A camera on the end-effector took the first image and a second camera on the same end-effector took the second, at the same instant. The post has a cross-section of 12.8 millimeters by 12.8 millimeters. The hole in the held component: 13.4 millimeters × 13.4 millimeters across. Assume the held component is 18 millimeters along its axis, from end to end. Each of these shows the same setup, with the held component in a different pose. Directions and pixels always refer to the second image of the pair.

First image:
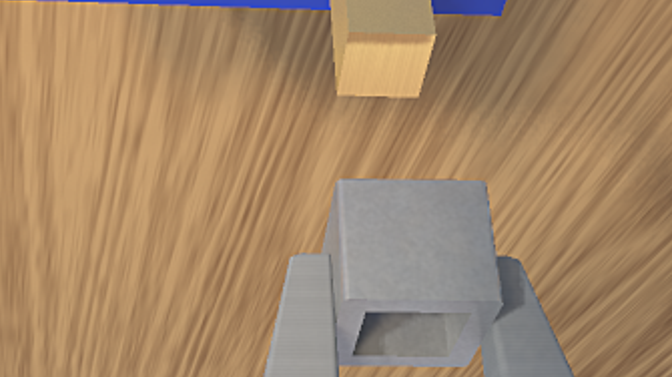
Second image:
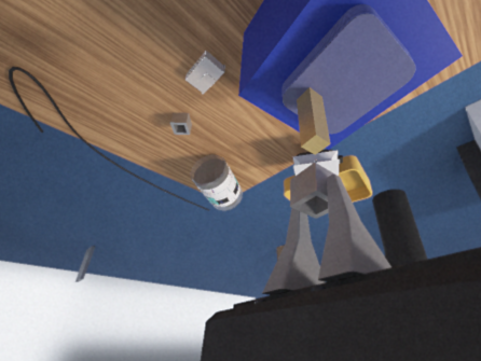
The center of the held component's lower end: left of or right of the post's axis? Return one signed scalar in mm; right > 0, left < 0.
-2.9

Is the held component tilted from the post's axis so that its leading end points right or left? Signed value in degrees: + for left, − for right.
-3
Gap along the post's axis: 26.1 mm

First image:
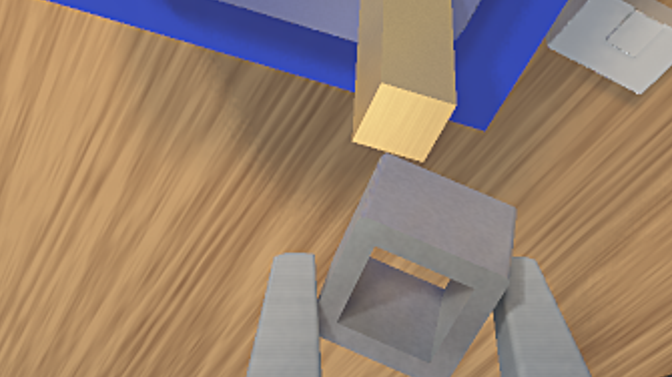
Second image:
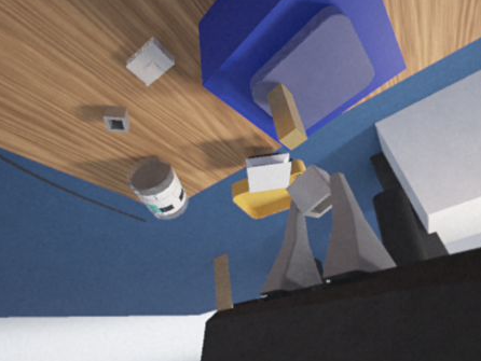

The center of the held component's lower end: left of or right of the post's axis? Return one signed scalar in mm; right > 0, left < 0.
0.1

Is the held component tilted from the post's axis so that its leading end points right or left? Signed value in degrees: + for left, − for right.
17
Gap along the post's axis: 28.3 mm

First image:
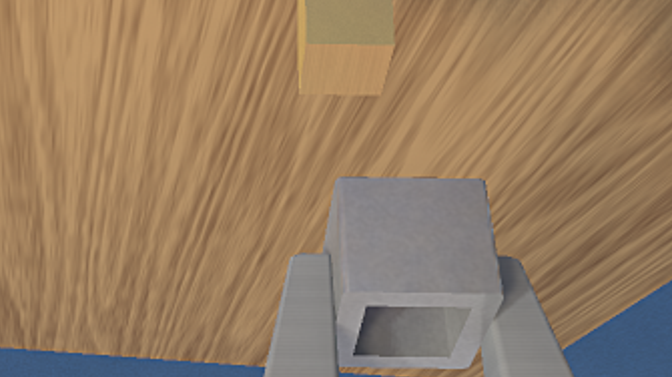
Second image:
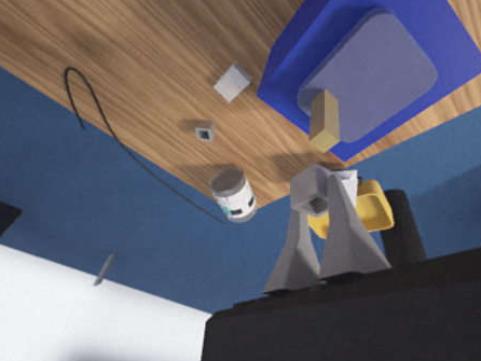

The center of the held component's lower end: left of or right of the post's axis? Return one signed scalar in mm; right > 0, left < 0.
-4.9

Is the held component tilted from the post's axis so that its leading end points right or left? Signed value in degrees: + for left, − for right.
7
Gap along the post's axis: 24.9 mm

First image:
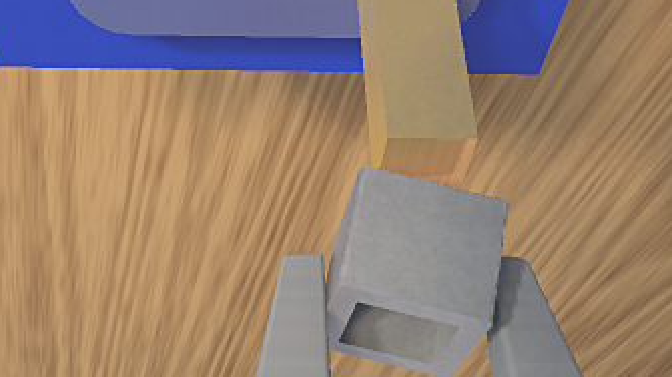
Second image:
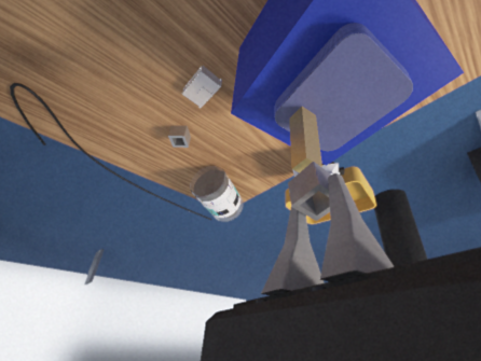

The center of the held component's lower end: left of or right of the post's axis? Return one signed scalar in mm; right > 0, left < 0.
2.3

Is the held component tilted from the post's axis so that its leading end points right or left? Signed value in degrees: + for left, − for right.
5
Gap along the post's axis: 10.1 mm
